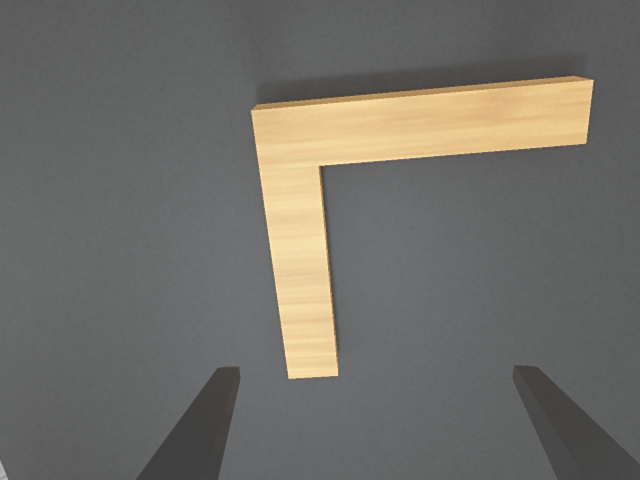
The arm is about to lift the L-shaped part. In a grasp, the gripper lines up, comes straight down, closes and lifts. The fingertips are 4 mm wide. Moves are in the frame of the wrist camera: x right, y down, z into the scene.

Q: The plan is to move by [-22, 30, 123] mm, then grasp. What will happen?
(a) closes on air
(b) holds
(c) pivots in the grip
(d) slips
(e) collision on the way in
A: b

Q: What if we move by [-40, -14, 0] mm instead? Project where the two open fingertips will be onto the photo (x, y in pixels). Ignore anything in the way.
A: [78, 317] and [349, 315]
